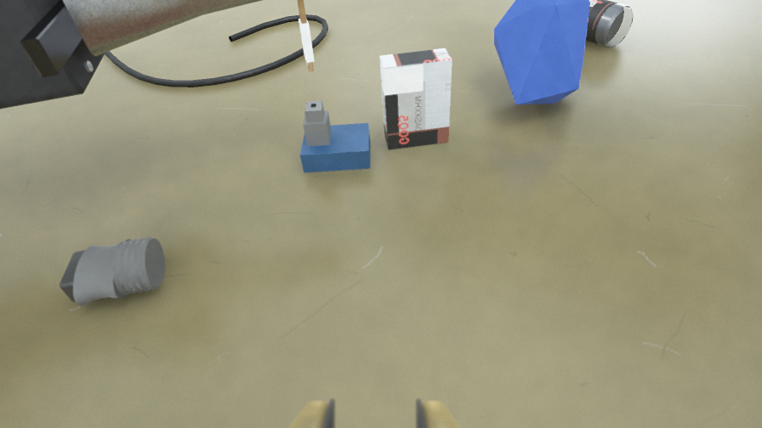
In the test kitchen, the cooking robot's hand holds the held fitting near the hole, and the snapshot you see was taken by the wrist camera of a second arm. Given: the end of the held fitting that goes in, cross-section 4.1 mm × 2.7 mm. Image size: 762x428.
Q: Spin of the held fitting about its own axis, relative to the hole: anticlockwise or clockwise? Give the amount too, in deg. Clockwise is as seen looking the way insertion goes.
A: Hard to tell from this view: somewhere between 12° clockwise and 52° anticlockwise. A closer look or another angle would help.
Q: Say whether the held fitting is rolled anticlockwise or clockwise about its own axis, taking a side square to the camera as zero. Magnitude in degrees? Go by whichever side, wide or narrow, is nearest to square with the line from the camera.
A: Hard to tell from this view: somewhere between 20° clockwise and 44° anticlockwise. A closer look or another angle would help.
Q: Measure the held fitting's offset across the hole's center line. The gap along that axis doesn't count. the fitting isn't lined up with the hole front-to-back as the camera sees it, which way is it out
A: back, away from the camera
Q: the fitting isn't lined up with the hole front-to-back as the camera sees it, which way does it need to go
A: forward, toward the camera
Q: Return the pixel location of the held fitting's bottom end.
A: (311, 70)
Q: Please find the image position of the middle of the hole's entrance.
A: (313, 105)
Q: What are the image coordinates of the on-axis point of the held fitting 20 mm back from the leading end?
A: (305, 33)
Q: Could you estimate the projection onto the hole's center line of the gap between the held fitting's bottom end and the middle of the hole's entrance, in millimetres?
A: 18.2
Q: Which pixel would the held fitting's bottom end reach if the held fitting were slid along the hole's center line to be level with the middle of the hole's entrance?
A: (316, 100)
